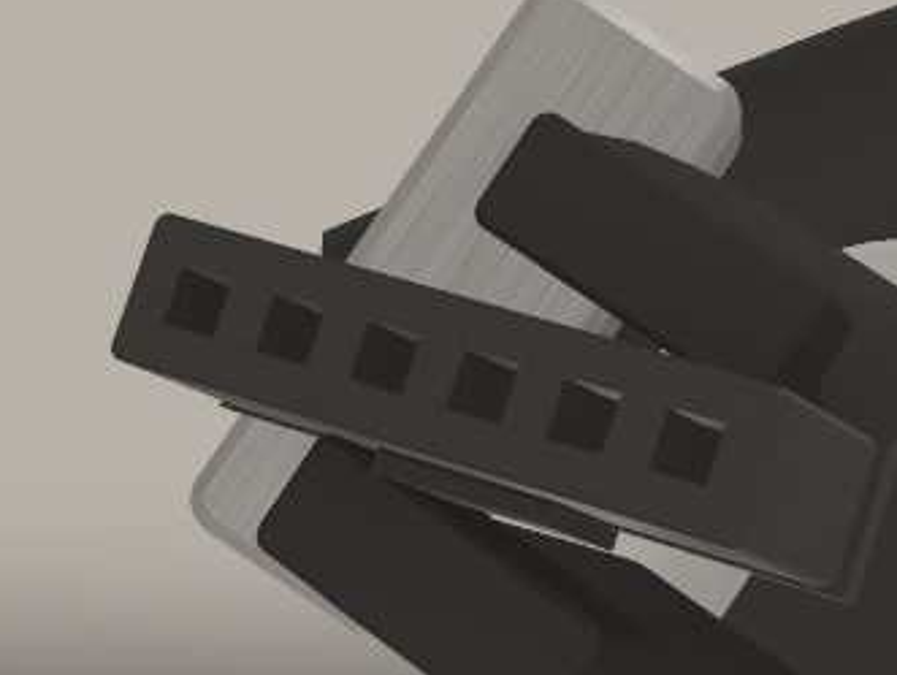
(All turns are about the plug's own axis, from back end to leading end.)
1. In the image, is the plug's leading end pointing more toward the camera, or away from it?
Toward
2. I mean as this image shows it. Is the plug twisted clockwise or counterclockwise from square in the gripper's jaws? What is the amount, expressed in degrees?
16° counterclockwise
